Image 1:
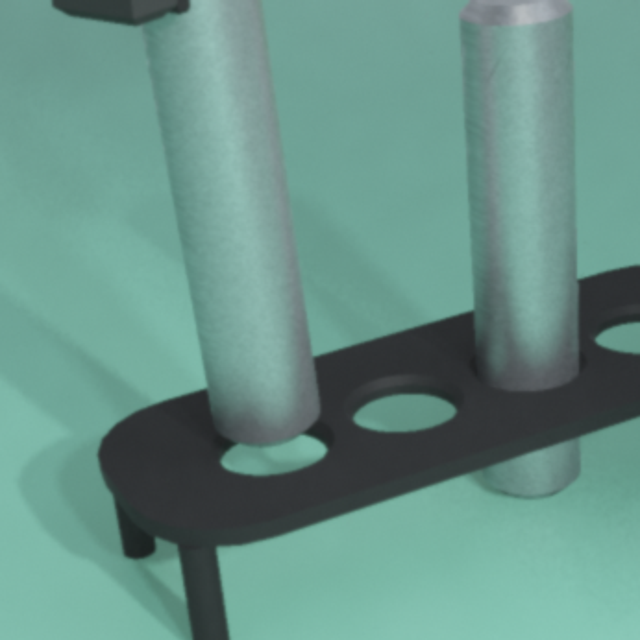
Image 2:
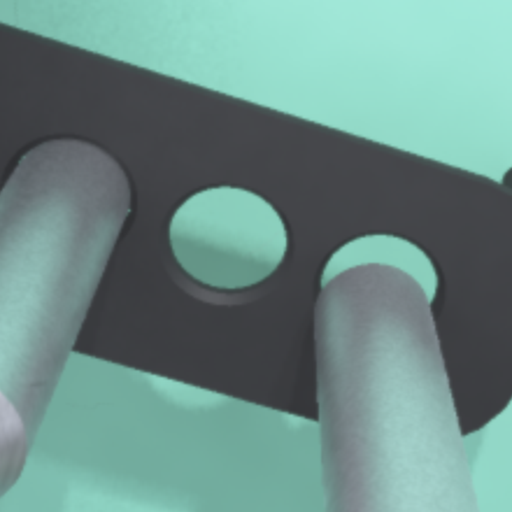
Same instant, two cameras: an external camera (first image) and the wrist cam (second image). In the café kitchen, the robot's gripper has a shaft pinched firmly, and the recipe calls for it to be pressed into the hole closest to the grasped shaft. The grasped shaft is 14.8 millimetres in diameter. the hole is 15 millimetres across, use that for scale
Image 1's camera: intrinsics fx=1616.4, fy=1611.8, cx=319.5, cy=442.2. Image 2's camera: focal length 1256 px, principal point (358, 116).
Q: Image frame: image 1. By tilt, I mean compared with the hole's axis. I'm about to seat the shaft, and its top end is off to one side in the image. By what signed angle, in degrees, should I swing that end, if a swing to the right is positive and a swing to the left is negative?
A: 2°

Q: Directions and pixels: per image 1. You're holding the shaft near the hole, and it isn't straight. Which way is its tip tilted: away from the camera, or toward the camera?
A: away

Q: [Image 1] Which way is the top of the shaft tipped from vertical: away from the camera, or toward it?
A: toward

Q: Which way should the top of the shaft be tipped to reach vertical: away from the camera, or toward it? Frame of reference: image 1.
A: away

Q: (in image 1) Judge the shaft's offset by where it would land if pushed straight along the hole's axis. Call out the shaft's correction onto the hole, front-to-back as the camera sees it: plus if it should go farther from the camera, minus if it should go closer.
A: -2 mm

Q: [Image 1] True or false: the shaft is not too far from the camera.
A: False

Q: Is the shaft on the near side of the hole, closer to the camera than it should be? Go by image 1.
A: No
